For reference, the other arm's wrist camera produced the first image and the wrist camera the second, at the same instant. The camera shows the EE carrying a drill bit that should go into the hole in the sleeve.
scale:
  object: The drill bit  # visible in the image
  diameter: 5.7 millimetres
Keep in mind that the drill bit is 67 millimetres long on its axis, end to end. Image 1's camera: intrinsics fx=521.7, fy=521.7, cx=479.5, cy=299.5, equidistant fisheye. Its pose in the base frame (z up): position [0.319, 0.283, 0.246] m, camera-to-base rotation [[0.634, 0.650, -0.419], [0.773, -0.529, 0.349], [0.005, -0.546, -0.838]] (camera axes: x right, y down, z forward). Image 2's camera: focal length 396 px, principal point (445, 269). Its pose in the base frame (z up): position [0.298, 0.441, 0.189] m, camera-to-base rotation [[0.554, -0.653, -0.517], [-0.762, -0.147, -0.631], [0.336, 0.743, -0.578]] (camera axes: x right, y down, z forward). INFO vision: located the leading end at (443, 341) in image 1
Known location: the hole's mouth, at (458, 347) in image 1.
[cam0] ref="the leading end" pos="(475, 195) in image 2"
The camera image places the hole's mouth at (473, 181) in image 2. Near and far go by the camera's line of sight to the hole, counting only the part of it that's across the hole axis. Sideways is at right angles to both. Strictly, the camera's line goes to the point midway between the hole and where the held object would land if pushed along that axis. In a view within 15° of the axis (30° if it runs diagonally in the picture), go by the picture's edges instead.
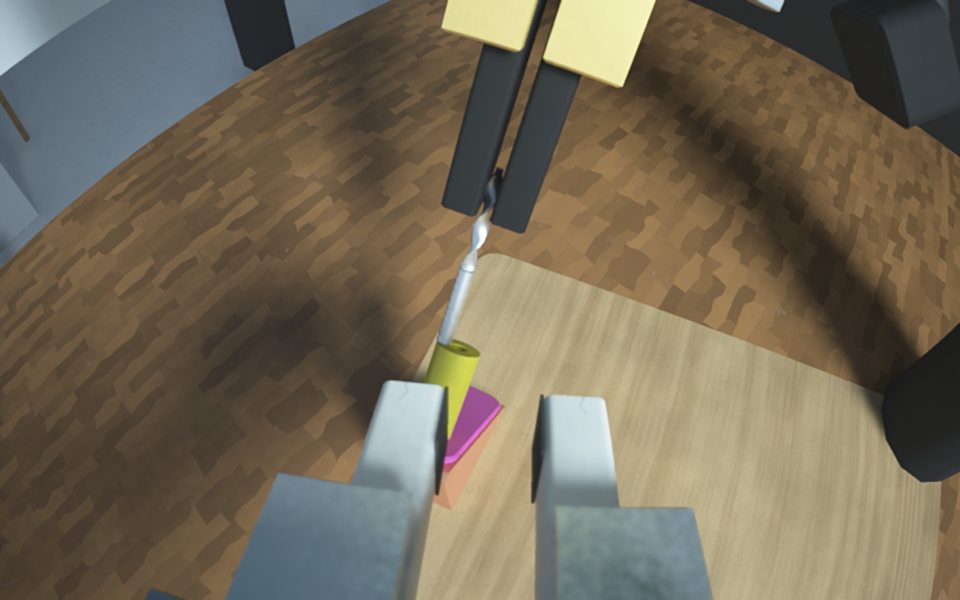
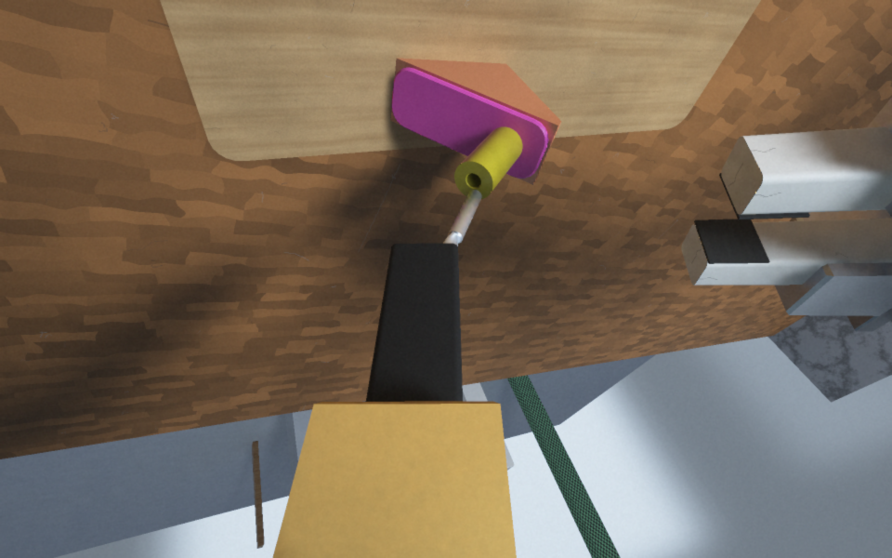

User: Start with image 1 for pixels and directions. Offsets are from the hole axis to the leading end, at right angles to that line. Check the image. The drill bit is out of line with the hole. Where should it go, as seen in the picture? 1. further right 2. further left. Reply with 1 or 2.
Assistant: 1

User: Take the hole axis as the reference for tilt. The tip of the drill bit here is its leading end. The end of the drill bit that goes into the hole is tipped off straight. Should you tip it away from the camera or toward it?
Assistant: toward

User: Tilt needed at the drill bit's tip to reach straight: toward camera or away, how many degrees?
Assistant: Toward, 9°

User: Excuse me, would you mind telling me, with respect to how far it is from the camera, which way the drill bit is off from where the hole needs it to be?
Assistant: Too near the camera

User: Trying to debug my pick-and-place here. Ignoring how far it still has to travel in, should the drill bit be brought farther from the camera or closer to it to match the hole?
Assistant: Farther

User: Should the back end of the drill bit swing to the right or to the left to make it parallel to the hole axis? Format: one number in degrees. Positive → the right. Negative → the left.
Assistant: 1

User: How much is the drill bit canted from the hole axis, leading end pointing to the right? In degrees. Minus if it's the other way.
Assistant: 1
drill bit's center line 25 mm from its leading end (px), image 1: (463, 281)
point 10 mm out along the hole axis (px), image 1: (467, 323)
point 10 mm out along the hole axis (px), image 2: (463, 192)
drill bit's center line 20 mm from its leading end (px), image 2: (462, 222)
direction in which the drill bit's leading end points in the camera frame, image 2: [0.31, -0.65, 0.70]
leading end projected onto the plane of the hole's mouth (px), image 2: (475, 194)
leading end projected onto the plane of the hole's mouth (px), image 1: (443, 343)

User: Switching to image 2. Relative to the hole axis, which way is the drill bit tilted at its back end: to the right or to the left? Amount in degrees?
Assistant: 8° right

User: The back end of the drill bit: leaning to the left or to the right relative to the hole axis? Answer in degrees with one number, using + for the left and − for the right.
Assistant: -8
